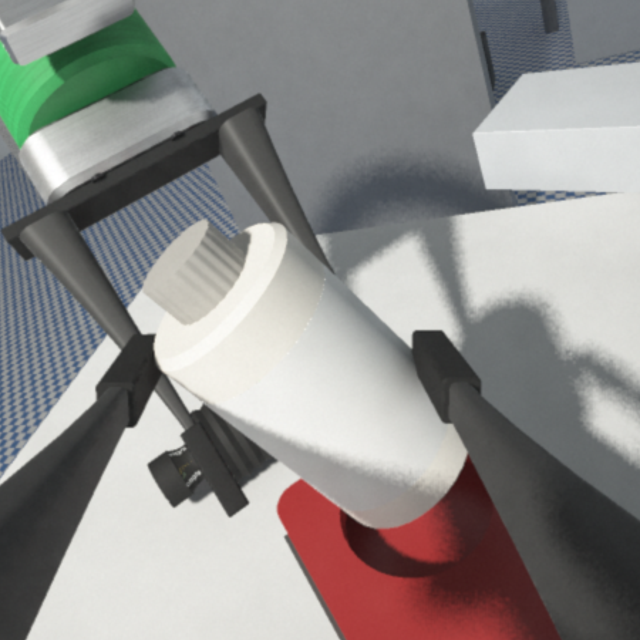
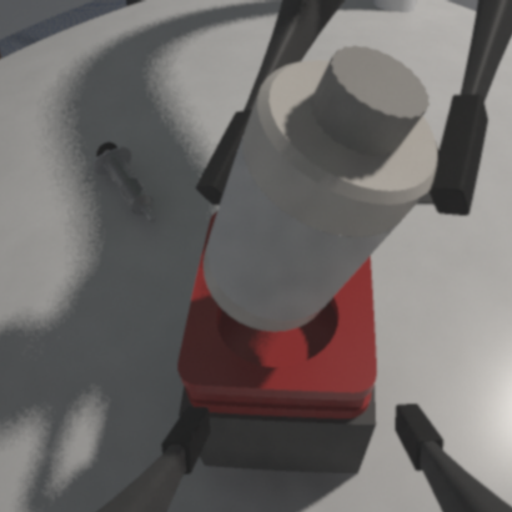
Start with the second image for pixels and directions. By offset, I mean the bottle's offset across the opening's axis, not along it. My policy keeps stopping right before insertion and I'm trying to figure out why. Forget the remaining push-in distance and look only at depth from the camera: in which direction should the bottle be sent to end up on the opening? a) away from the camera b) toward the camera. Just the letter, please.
b
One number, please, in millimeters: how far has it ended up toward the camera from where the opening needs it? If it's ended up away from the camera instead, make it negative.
-2.1 mm
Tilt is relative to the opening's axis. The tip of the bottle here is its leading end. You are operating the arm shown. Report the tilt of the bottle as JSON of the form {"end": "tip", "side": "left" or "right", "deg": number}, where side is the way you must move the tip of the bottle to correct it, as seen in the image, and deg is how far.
{"end": "tip", "side": "right", "deg": 17}
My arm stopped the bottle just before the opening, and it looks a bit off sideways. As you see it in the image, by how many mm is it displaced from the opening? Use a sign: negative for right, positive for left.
+2.8 mm
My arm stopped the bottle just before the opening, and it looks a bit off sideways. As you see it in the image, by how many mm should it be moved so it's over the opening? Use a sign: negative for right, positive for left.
-2.8 mm
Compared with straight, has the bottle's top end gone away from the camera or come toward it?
Toward
